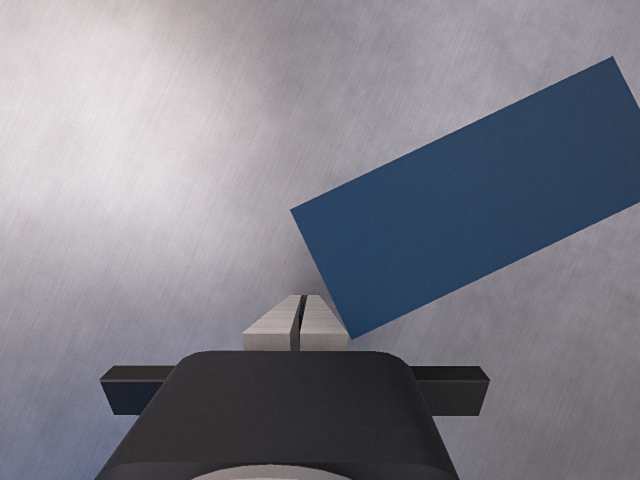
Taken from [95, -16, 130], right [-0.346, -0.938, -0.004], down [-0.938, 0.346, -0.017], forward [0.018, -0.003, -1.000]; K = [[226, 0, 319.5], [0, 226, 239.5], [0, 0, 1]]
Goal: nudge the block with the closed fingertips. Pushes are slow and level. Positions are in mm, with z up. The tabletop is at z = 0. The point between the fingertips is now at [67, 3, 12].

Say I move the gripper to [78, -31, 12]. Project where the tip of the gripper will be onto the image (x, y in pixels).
[358, 264]

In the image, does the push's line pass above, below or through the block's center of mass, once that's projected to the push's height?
Through it

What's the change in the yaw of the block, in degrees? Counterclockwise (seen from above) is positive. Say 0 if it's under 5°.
0
